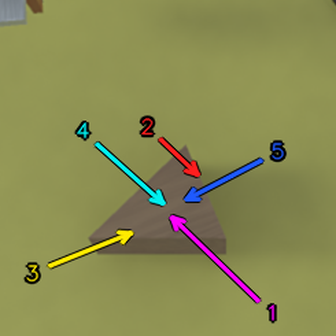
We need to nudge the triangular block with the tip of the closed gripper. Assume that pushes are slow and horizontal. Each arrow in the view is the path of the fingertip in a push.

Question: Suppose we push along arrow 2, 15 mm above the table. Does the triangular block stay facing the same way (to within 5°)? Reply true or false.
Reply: false
